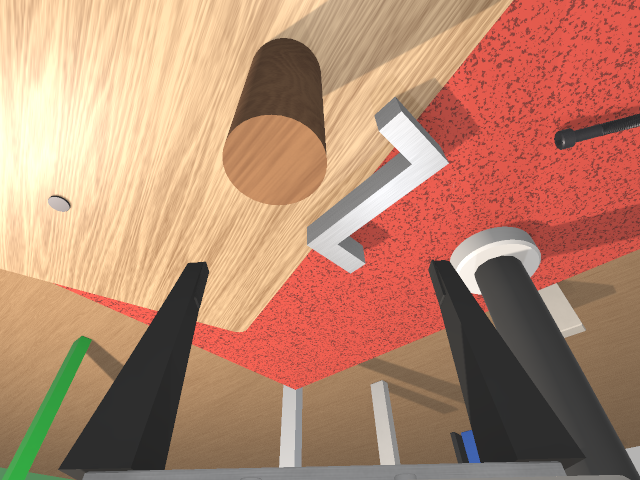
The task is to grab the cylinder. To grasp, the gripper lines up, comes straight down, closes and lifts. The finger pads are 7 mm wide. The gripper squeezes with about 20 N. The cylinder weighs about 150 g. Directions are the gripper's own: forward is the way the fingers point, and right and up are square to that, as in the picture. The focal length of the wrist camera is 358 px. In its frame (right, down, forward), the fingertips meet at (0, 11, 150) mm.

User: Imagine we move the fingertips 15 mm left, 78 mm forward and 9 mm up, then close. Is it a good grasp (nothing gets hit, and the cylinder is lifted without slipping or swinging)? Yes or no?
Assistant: Yes

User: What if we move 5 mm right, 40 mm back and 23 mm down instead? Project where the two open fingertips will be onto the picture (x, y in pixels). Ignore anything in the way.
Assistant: (211, 385) and (453, 381)

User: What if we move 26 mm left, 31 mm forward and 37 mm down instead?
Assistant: (185, 269) and (354, 268)

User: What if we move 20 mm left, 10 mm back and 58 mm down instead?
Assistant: (188, 358) and (370, 355)

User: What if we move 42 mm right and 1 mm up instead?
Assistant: (309, 264) and (528, 262)

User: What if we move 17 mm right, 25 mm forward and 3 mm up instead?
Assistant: (253, 221) and (454, 219)

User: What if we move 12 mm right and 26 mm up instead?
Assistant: (225, 219) and (475, 218)

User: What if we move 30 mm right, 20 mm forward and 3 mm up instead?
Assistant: (282, 229) and (485, 228)

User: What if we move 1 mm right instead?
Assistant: (209, 266) and (431, 264)
